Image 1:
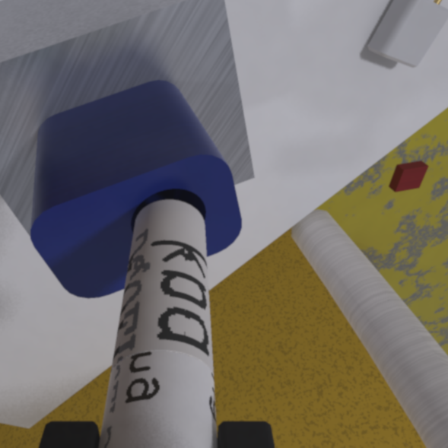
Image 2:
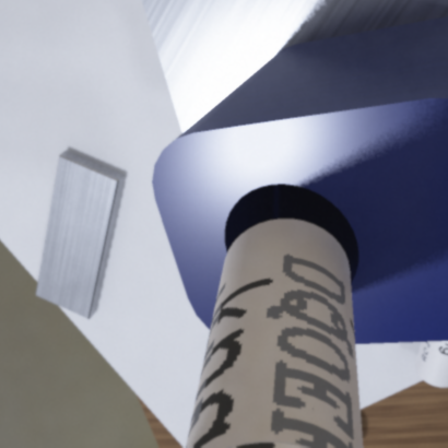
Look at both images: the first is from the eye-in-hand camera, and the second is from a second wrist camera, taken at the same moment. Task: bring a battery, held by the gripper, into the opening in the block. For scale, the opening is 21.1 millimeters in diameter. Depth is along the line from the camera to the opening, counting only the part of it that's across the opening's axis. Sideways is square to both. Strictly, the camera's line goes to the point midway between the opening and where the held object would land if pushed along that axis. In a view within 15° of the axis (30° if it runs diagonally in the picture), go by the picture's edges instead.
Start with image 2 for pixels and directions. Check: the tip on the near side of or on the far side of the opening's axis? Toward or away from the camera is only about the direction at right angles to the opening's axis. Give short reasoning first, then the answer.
Image 2: tip at (286, 272), opening at (290, 247)
Image 1: tip at (169, 226), opening at (169, 219)
Let g be the gap along the axis, d the offset away from image 2's camera, and s the offset to the right in image 2
s ≈ 1.4 mm
In image 2 it looks 3.3 mm out along the axis: 0.57 g + 0.82 d - 0.01 s = 3.3
In image 1 it looks 1.6 mm out along the axis: 0.68 g - 0.57 d - 0.47 s = 1.6
Solving: g = 4.2 mm, d = 1.1 mm
=> Far side
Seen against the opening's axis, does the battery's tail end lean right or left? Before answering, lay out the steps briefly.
Tip at (286, 272)
30 mm back along its center line: (276, 429)
If it were straight, that would be at (204, 418)
The difference has a component of 67.6 px right
At about 9.3 px/mm, that's 67.6 / 9.3 = 7.3 mm
Its tail end leans asin(7.3 / 30) = 14° that way, so its tip points left
=> Right
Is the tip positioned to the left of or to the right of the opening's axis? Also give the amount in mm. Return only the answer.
Right, 1.4 mm
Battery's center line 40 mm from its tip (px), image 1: (162, 376)
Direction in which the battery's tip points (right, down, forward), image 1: [0.00, -0.56, 0.83]
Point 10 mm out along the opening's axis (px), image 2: (268, 283)
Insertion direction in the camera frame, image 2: [0.26, -0.36, 0.90]
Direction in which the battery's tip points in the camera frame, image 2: [0.00, -0.38, 0.92]
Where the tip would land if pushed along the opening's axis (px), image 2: (295, 257)
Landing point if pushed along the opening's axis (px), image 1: (166, 215)
